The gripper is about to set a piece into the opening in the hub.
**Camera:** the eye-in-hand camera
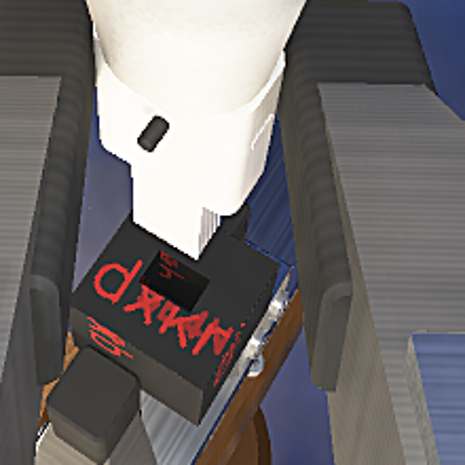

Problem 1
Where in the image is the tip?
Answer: [177, 222]
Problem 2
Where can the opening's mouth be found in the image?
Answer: [174, 281]
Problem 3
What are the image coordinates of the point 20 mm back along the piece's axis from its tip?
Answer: [183, 124]
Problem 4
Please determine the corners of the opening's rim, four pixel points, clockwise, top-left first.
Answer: [159, 249], [210, 280], [189, 314], [138, 281]
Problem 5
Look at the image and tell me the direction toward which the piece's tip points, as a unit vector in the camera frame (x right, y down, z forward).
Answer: [-0.02, 0.57, 0.82]
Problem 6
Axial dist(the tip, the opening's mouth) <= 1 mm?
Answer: no
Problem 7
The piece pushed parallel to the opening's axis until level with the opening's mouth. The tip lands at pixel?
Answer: [172, 318]
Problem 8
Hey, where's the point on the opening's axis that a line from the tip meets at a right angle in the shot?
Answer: [179, 179]
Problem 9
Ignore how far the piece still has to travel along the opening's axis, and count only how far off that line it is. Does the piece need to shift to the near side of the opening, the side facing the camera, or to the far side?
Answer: far
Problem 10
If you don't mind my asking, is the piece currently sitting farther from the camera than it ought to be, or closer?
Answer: closer
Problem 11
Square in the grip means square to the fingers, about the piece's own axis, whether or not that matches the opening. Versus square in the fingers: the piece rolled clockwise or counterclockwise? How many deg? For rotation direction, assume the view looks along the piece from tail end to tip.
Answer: 31 degrees clockwise
